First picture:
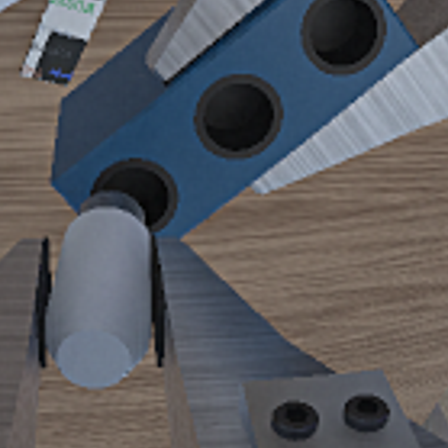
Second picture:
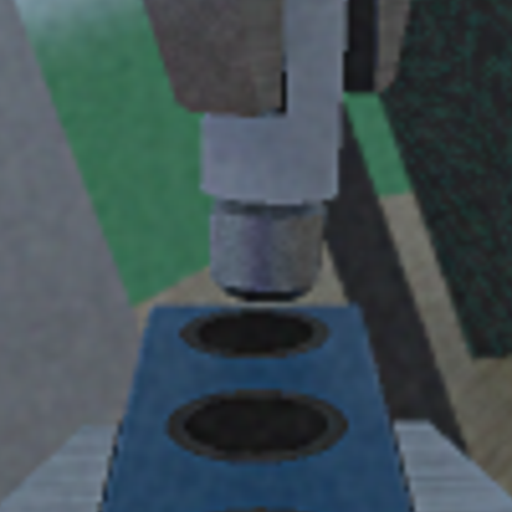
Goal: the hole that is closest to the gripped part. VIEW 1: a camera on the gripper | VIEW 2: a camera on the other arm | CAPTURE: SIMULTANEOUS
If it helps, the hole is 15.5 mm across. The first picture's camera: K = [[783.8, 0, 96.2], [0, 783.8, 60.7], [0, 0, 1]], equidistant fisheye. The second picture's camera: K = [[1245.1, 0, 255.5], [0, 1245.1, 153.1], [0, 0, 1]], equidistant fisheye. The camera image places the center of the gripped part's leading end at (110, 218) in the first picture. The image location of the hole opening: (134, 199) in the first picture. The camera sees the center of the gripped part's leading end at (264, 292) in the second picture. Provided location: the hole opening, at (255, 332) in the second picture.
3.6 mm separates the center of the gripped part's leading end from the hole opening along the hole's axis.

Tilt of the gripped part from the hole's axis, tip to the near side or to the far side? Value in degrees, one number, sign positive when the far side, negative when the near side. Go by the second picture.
-3
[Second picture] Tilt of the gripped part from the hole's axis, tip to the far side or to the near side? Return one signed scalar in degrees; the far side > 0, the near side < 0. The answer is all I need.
-3
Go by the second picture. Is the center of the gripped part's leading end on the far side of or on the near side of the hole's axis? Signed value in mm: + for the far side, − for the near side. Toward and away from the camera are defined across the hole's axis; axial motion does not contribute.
5.9
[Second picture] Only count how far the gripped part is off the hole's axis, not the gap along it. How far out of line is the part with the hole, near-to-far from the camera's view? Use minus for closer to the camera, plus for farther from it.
+5.9 mm
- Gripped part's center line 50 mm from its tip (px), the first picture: (94, 348)
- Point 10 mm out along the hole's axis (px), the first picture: (136, 219)
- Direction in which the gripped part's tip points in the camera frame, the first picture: [0.07, -0.24, 0.97]
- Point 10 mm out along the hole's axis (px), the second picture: (254, 259)
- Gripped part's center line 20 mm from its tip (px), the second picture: (270, 145)
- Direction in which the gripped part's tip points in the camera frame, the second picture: [-0.04, 0.99, 0.15]
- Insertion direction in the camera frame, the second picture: [0.01, 0.98, 0.20]
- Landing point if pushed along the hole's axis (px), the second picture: (264, 317)
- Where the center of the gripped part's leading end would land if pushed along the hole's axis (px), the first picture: (110, 211)
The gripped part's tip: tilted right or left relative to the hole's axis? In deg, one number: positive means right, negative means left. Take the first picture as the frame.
4
